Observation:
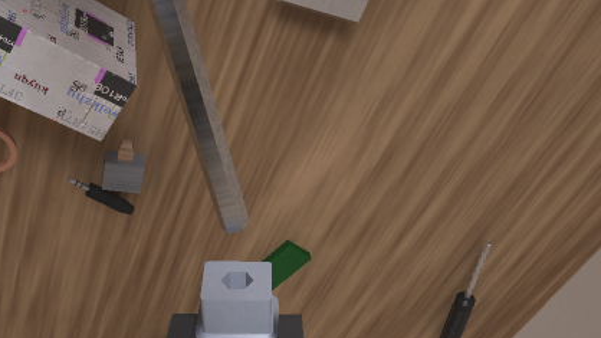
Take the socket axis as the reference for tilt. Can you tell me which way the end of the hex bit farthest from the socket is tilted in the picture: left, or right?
Left
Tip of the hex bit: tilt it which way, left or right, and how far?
13° to the left
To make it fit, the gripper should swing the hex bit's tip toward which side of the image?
Left
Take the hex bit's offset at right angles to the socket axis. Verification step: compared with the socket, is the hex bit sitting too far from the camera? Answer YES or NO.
YES
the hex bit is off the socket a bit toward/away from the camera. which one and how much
away, 10.1 mm
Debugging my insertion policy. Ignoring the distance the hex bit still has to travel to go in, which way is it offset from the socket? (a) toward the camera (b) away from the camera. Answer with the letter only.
b
